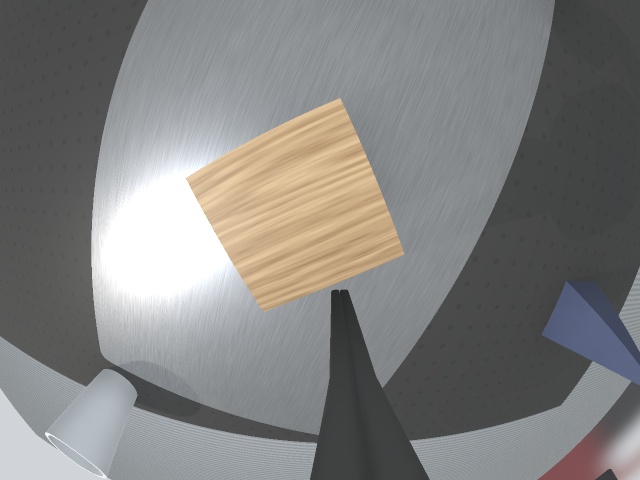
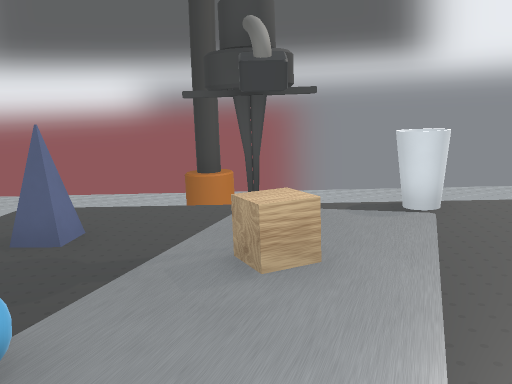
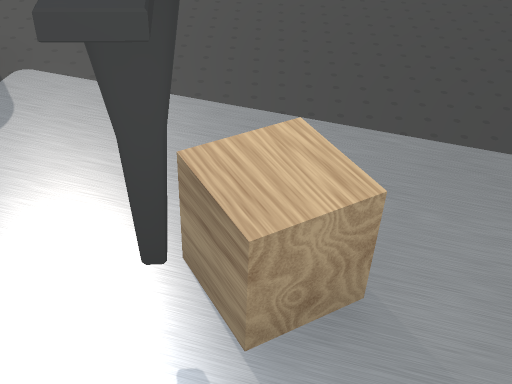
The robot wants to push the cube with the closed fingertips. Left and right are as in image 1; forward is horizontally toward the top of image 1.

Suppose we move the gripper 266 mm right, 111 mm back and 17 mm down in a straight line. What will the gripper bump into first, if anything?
Nothing
